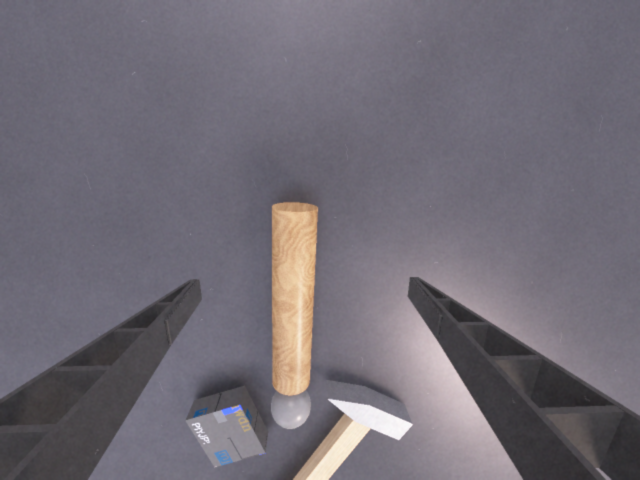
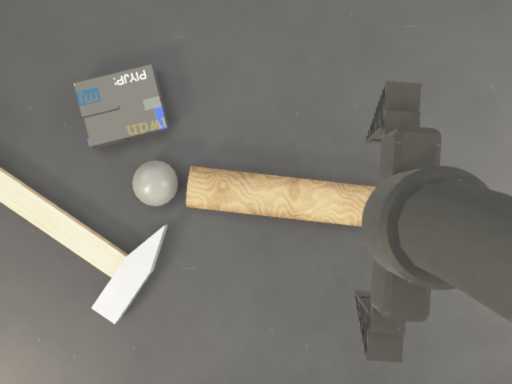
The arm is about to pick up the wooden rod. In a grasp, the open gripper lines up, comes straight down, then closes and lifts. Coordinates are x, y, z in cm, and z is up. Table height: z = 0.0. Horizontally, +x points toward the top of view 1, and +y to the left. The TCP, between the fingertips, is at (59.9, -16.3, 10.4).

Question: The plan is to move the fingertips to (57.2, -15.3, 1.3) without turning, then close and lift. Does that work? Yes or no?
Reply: Yes

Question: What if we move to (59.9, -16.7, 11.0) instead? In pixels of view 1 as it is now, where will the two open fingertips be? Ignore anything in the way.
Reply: (205, 295) and (420, 292)

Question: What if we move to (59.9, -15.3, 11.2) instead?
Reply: (174, 298) and (395, 295)

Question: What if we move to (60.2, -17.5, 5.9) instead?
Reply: (242, 253) and (403, 252)

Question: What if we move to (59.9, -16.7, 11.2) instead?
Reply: (203, 296) and (421, 293)
